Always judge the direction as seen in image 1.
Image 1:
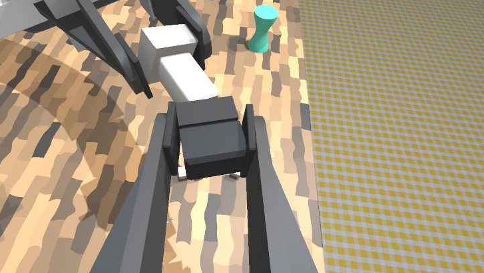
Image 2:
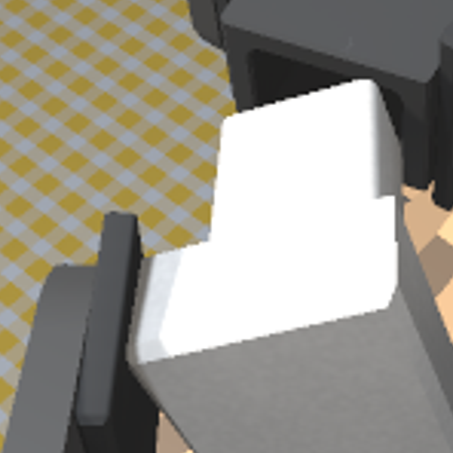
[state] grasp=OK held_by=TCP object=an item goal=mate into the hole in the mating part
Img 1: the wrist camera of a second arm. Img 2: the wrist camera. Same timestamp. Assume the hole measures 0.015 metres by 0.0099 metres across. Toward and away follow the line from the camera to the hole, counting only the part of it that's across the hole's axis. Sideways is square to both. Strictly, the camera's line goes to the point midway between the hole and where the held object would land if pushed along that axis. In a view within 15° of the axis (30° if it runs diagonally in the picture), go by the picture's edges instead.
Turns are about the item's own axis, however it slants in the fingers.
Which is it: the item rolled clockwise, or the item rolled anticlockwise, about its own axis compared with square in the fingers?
Clockwise
